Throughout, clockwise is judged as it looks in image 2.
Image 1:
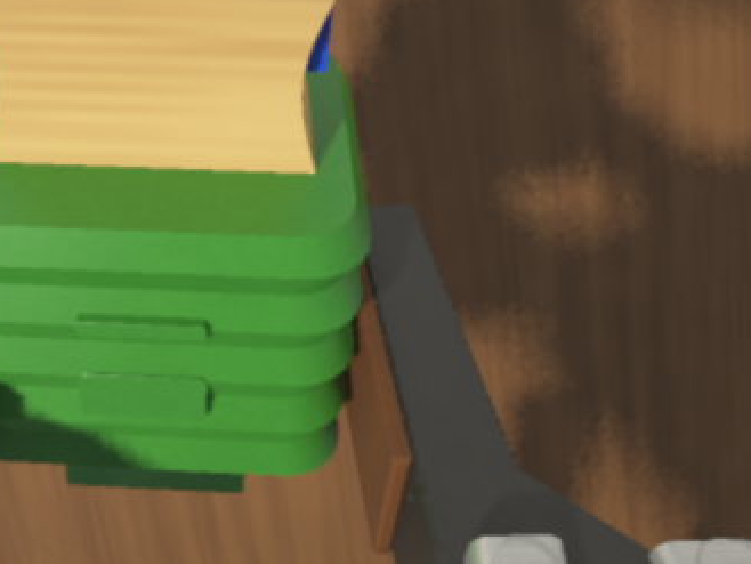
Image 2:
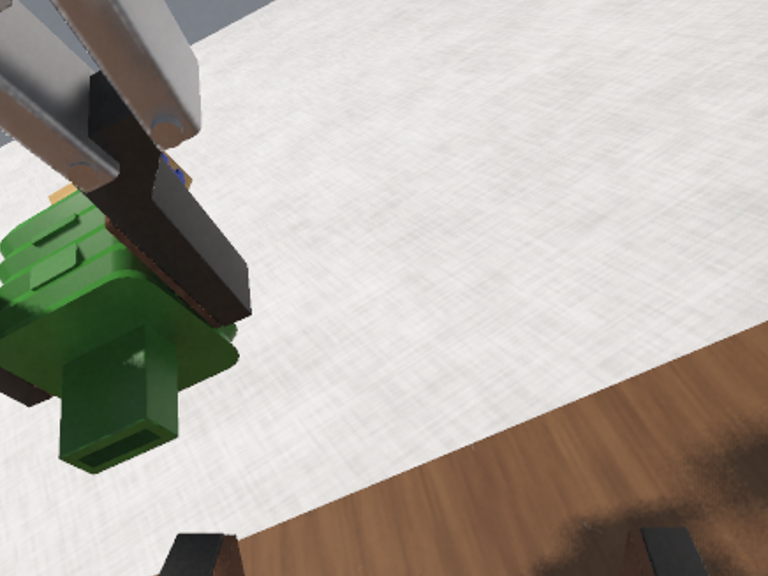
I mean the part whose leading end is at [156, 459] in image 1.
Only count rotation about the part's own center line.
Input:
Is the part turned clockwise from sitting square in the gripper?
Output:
no
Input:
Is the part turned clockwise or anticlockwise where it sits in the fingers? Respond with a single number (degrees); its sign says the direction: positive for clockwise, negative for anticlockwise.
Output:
-4
